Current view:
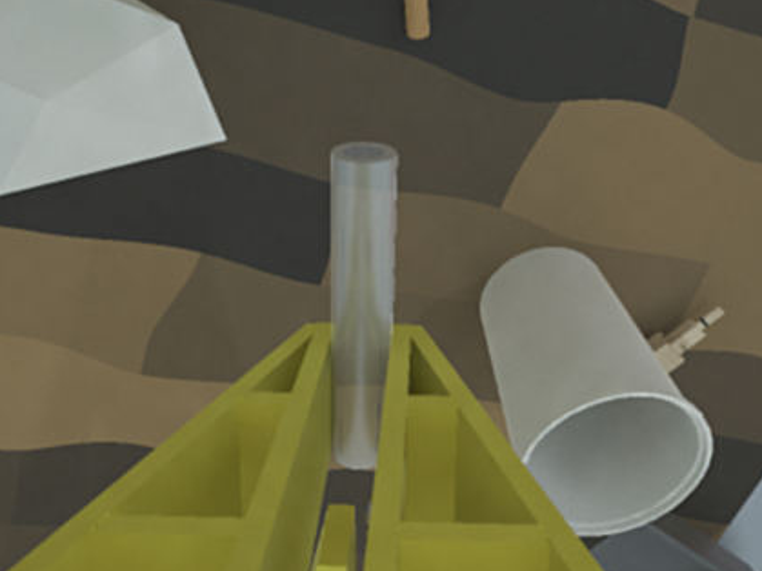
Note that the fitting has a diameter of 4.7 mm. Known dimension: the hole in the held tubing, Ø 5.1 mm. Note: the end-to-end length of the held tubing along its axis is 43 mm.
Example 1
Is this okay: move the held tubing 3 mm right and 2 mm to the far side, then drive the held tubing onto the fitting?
No. Tilt the held tubing's back end 7 degrees to the far side, pivoting on its leading end. Then make that move, and slide it straight on.
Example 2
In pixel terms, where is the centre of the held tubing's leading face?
(360, 452)
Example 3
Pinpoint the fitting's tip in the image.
(382, 499)
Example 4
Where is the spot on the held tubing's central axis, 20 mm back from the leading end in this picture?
(361, 321)
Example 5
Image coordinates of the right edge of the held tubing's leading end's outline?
(389, 452)
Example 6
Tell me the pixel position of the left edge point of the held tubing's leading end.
(330, 452)
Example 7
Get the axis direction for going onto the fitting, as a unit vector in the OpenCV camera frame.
[-0.01, 0.97, 0.25]
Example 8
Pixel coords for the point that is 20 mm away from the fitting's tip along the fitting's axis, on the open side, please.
(383, 366)
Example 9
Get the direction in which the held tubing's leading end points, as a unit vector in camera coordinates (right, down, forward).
[-0.03, 0.93, 0.37]
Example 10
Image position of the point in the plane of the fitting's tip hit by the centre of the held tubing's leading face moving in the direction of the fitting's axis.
(359, 507)
